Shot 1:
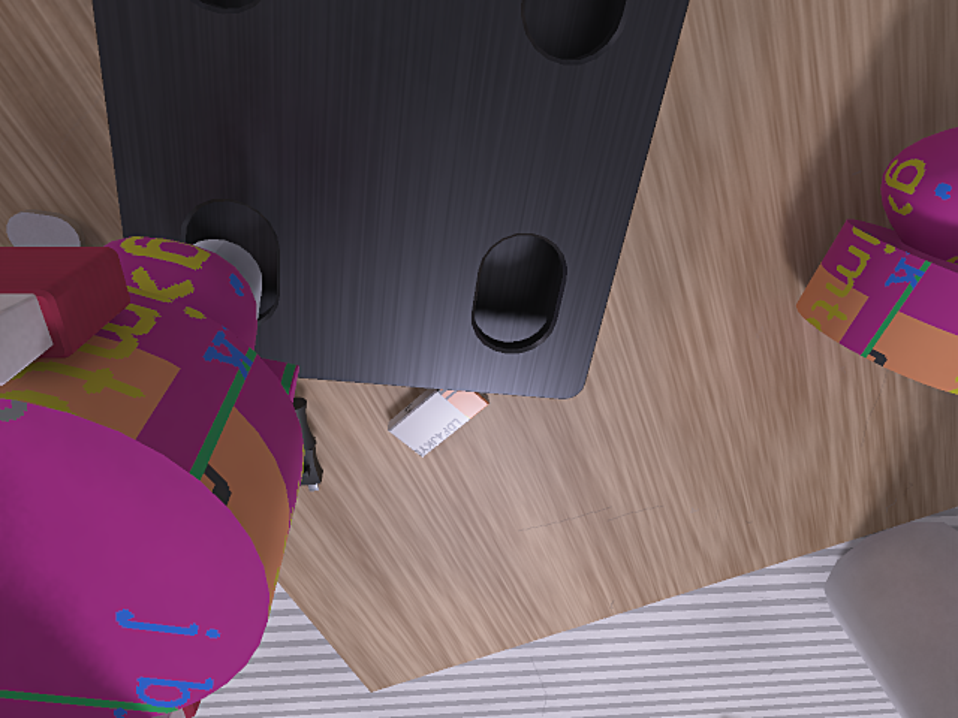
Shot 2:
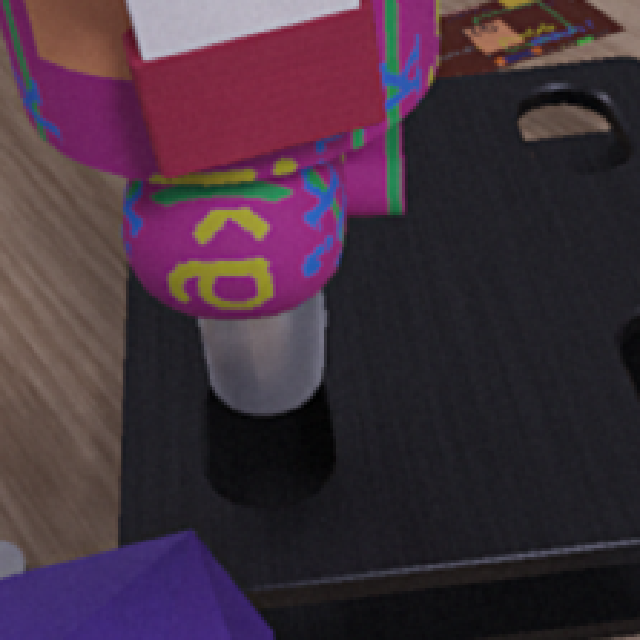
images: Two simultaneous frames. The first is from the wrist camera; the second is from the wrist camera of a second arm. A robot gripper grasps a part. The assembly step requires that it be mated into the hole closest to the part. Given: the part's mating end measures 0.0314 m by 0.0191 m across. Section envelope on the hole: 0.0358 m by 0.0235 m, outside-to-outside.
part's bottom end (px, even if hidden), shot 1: (220, 298)
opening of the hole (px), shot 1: (231, 267)
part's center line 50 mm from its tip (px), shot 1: (144, 415)
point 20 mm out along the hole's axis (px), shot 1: (210, 298)
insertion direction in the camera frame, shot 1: [-0.07, -0.50, 0.86]
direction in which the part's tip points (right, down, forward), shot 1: [-0.07, -0.50, 0.86]
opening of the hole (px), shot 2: (268, 423)
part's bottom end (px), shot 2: (269, 348)
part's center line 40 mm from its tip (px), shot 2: (244, 162)
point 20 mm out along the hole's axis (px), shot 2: (257, 348)
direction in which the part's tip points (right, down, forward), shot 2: [0.09, 0.77, 0.64]
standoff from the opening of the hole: 19.5 mm
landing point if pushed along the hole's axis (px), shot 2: (280, 421)
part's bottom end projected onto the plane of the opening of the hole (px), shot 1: (239, 268)

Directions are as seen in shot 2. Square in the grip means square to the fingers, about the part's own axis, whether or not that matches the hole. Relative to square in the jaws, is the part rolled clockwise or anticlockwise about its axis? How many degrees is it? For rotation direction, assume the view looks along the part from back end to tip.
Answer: clockwise, 15.8°

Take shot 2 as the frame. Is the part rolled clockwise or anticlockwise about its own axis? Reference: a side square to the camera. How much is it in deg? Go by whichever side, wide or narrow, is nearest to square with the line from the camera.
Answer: clockwise, 9.4°

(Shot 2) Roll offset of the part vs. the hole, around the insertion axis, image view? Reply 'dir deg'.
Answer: cw 8.0

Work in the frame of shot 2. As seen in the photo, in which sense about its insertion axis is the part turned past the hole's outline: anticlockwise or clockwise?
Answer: clockwise

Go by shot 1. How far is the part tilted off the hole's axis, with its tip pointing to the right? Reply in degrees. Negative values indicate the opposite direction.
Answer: 0.0
